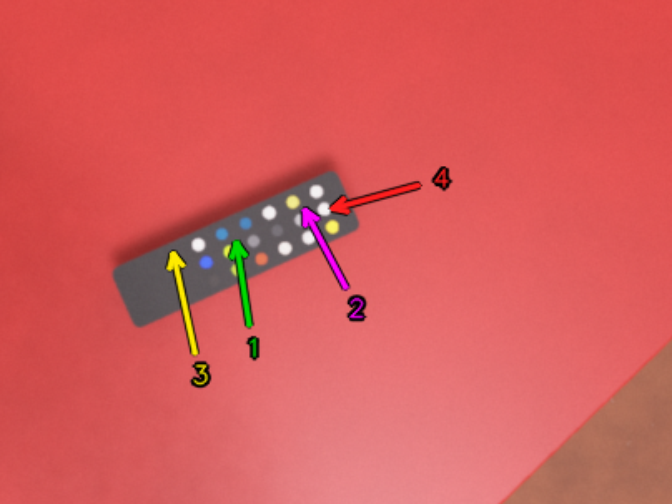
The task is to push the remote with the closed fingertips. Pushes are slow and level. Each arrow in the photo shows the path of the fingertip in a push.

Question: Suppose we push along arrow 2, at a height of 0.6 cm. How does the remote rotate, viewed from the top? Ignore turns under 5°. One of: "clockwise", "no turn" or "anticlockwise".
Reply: anticlockwise
